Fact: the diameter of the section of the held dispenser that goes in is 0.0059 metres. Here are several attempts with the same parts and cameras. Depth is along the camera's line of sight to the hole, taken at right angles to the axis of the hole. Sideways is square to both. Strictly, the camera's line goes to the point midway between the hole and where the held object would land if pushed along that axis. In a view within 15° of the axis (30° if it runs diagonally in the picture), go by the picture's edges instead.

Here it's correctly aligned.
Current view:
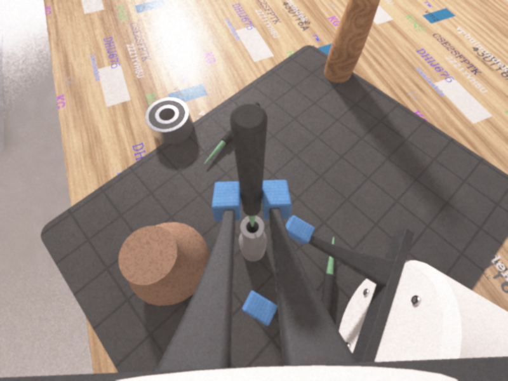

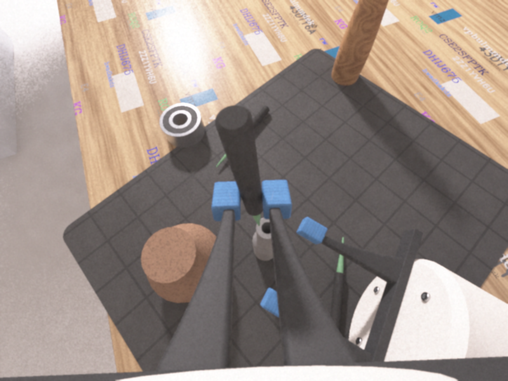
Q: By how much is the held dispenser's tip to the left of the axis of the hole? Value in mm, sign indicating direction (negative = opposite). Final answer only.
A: 6
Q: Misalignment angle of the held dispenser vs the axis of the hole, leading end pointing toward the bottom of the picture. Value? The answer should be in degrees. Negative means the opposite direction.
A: -0.3
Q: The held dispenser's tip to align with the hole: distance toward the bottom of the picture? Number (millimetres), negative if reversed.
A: -1

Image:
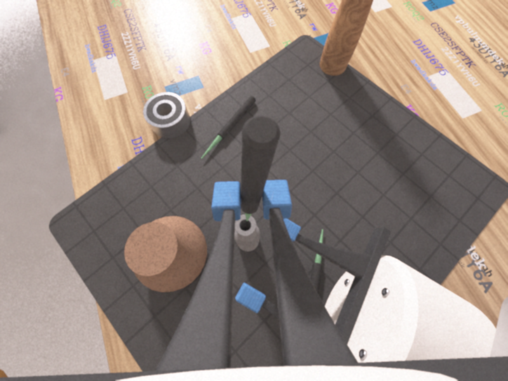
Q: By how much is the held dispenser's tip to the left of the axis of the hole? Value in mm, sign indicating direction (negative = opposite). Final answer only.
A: -2
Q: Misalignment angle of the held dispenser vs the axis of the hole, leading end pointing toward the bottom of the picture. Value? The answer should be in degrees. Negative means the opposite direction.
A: 0.3
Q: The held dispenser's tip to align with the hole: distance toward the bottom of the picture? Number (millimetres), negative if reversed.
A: 0

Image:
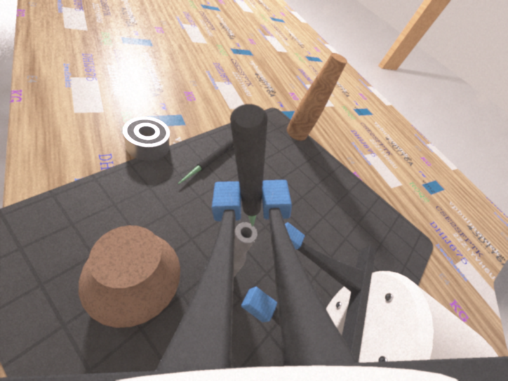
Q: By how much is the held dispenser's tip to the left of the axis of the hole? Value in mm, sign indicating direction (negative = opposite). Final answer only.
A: -1
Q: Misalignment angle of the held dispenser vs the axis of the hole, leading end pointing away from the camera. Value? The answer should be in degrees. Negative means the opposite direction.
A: 20.3
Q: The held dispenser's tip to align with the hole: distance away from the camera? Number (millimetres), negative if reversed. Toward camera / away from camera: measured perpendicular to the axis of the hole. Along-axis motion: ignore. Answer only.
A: 1

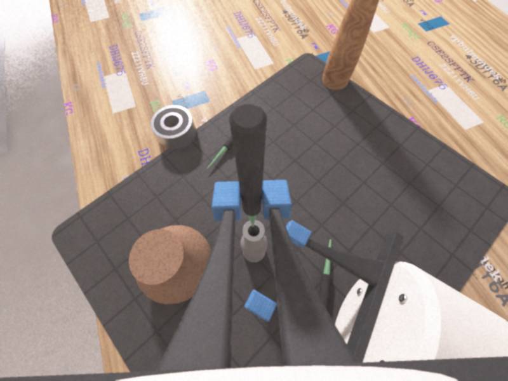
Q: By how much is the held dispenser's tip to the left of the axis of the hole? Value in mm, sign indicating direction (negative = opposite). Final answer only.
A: 1
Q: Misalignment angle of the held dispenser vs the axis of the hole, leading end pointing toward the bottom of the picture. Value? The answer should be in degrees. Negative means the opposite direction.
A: 0.0
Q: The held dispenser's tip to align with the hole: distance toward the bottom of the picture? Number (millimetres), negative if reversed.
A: -1

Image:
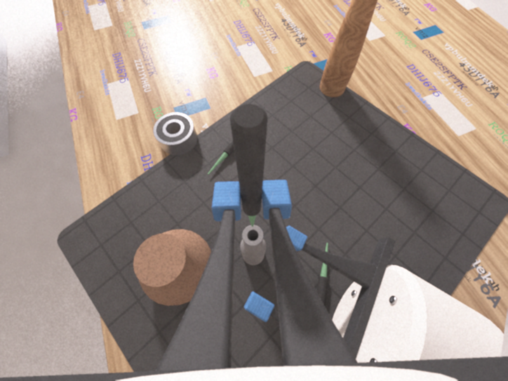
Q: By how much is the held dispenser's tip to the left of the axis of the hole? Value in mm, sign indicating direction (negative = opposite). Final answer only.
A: 0
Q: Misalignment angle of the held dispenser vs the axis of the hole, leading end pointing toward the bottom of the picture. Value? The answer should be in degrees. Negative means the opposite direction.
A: -0.4
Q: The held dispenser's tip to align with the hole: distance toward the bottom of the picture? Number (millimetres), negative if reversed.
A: 0

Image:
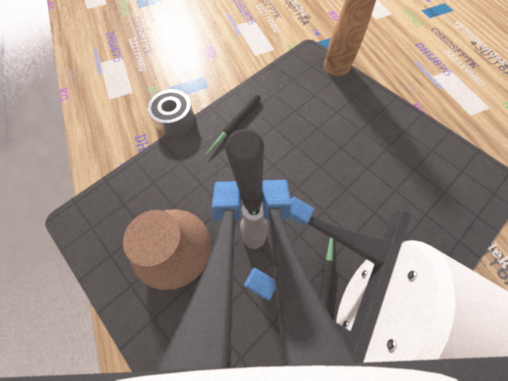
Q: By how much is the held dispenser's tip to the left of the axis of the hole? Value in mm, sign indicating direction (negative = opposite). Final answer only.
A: 0
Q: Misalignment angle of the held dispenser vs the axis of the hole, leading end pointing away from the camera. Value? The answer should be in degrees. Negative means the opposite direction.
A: 8.6
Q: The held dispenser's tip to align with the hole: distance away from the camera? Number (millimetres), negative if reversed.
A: 4

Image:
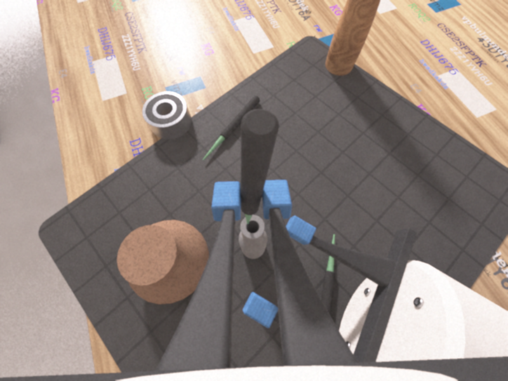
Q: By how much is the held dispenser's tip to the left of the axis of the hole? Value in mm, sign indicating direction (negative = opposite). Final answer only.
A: 3
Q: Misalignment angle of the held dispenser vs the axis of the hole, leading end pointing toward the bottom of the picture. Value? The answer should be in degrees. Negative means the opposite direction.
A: 0.0
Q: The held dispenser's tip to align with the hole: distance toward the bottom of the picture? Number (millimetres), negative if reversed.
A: 2
